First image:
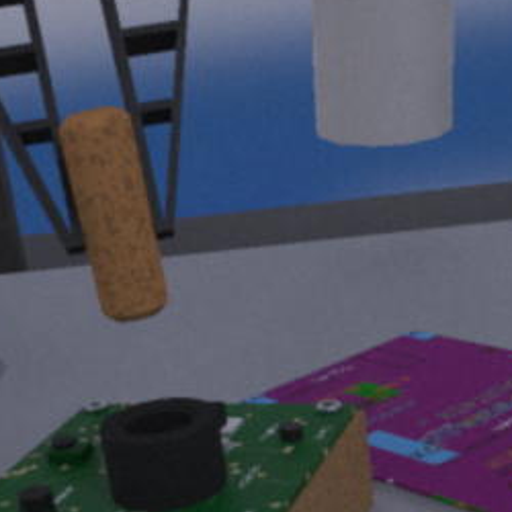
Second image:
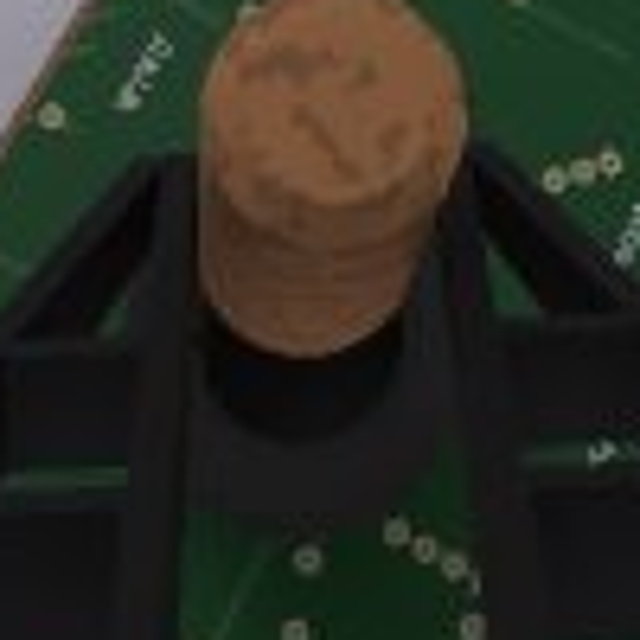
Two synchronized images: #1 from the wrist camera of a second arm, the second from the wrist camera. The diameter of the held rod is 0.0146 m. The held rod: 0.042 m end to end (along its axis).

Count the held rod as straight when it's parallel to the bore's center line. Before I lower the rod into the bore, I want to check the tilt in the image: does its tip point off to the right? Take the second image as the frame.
No

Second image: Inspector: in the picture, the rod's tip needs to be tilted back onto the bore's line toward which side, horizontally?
Right

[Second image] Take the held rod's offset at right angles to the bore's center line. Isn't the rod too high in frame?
Yes

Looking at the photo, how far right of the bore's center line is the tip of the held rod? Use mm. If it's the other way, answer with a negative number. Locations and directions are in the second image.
0.6

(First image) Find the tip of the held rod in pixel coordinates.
(137, 313)

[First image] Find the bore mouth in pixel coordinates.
(158, 418)

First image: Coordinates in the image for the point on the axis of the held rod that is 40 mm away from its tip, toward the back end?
(94, 124)

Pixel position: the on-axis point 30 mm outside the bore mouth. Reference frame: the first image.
(135, 287)

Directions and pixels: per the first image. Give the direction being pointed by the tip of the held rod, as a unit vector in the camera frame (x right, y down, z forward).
[0.18, 0.90, 0.39]

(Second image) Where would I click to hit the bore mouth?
(299, 333)

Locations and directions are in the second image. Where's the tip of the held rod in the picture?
(304, 249)

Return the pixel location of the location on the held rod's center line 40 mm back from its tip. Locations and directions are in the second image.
(334, 115)

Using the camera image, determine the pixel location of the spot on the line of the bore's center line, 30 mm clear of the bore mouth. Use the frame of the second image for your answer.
(293, 261)

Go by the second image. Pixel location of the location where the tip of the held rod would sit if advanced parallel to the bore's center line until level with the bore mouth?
(308, 310)

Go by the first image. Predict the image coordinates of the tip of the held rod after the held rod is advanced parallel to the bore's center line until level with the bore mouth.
(155, 421)
